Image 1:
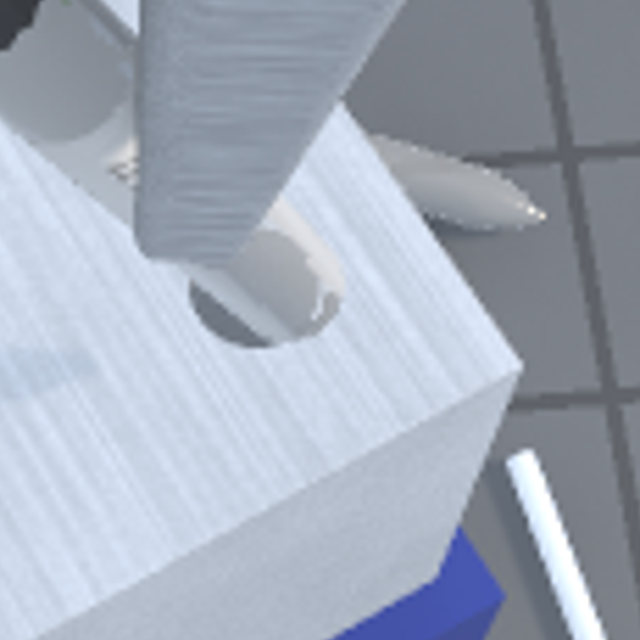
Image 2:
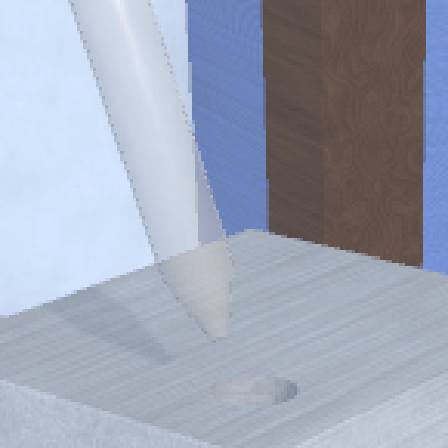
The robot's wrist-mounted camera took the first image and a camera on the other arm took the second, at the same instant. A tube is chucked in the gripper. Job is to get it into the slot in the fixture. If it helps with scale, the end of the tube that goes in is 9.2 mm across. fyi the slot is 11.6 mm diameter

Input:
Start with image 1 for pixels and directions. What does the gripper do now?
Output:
Tilt the tube's top 15° right and 15° farther from the camera, pivoting on its lower end. Shift the tube 5.1 mm left and 5.0 mm farther from the camera. Then push it straight in.
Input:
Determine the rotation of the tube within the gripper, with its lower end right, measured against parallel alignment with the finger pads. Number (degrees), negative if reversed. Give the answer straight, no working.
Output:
17
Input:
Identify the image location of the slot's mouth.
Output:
(254, 287)
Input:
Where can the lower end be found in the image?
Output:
(310, 307)
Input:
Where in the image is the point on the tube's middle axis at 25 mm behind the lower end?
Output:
(240, 240)
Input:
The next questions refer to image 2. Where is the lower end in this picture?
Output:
(219, 338)
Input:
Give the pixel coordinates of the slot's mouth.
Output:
(254, 390)
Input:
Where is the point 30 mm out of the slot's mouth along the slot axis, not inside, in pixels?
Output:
(245, 153)
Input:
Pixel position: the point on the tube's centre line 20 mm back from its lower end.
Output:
(167, 177)
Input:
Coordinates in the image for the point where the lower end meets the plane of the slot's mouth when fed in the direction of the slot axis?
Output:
(223, 406)
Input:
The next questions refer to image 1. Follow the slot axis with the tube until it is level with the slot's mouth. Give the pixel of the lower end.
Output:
(301, 348)
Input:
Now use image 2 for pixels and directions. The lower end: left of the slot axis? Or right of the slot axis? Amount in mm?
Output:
4.2 mm left
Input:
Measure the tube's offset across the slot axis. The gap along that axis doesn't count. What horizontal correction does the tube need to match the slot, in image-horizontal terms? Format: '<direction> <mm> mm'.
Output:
right 4.2 mm
